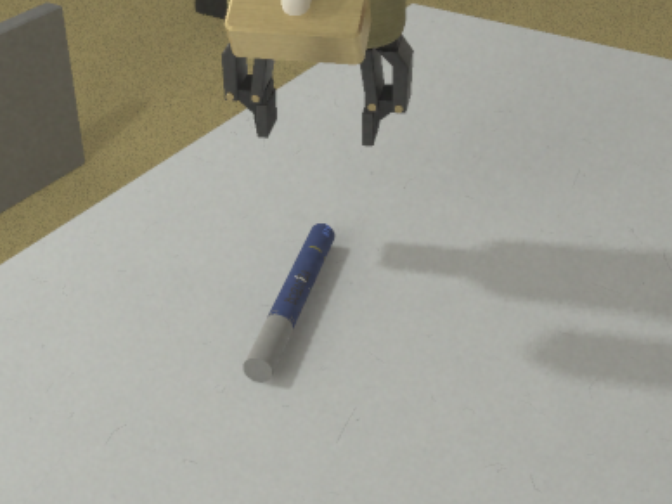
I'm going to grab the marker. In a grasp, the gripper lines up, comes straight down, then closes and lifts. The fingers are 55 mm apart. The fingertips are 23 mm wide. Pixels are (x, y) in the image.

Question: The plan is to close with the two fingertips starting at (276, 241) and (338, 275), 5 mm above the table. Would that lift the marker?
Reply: Yes
